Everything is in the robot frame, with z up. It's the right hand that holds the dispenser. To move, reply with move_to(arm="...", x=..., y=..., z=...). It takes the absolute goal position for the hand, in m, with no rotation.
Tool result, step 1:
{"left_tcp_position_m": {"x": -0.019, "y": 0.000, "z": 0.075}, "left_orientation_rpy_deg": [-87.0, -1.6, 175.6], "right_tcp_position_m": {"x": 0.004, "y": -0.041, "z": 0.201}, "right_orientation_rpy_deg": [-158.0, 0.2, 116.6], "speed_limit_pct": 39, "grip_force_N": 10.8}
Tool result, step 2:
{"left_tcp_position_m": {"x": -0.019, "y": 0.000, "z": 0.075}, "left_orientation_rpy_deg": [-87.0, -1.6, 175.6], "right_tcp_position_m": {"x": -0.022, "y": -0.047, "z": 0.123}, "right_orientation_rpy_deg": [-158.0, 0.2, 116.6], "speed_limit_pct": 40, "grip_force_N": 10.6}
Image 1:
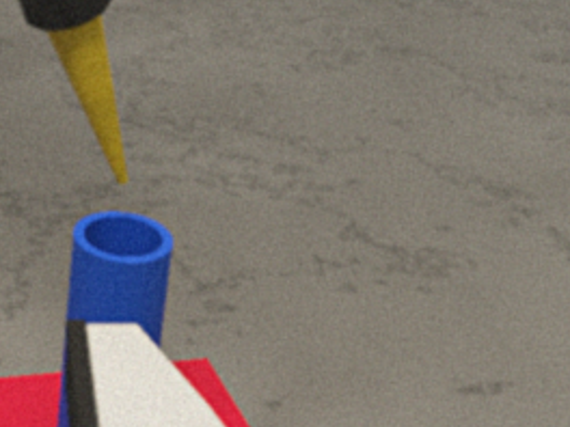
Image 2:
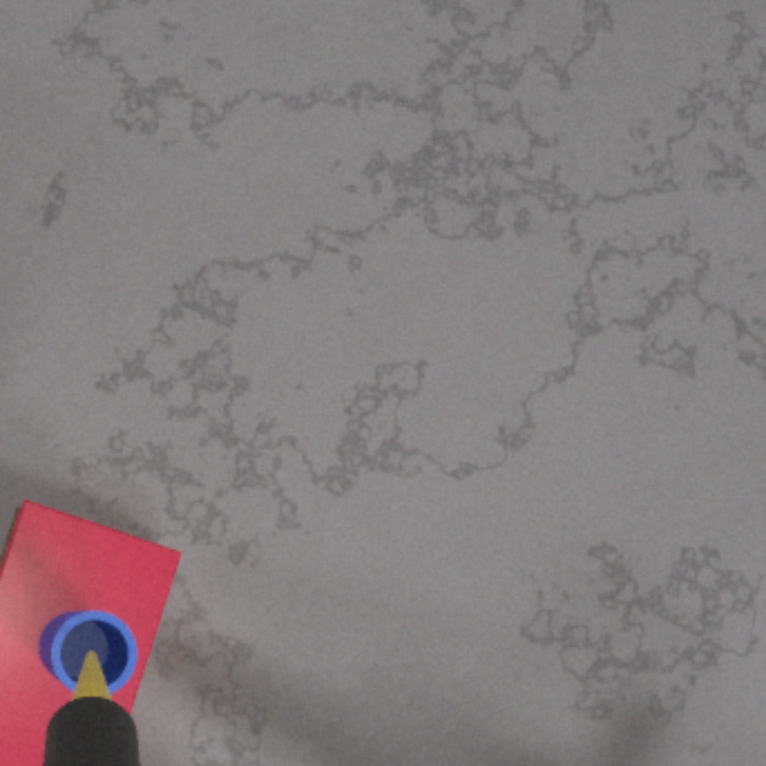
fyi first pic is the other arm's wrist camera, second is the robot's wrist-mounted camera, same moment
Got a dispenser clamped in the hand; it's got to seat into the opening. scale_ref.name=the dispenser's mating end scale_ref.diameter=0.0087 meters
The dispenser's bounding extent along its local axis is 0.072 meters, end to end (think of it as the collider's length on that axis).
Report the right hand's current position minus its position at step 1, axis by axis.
{"x": -0.026, "y": -0.006, "z": -0.078}
